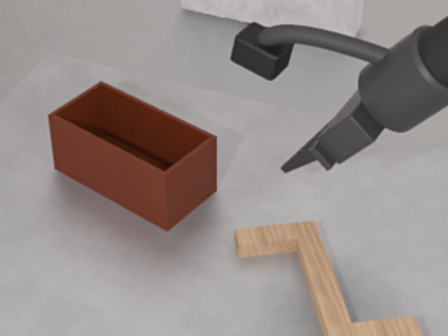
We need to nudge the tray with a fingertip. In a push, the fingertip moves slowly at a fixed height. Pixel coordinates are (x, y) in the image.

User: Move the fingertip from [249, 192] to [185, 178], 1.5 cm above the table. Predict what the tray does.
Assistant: It slides along with almost no turn.
